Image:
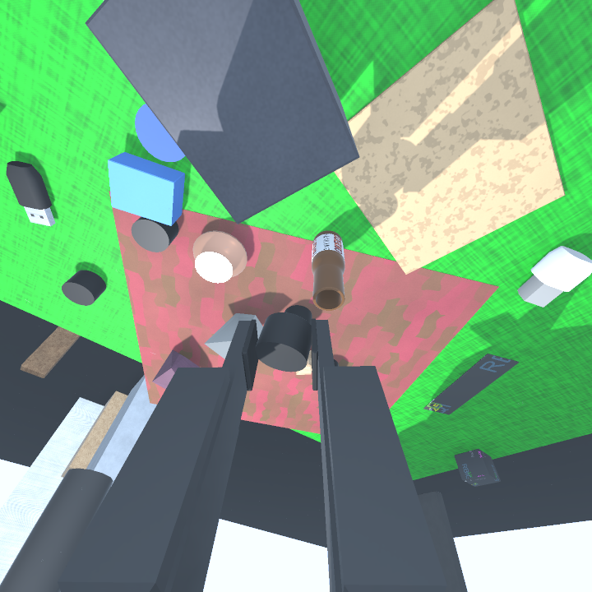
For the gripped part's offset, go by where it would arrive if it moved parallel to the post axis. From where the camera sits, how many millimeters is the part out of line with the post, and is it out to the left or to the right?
17.1 mm, to the left
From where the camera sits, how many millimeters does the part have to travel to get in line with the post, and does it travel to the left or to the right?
17.1 mm, to the right
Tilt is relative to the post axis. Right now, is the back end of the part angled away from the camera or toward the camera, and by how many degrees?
Away from the camera, 7.6 degrees
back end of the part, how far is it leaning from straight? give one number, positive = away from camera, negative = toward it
+7.6°
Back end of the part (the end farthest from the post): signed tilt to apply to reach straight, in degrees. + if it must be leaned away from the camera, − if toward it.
-7.6°
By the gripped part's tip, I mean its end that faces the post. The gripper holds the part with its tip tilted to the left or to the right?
The tip is tilted to the right.
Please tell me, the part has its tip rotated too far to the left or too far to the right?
Too far to the right.
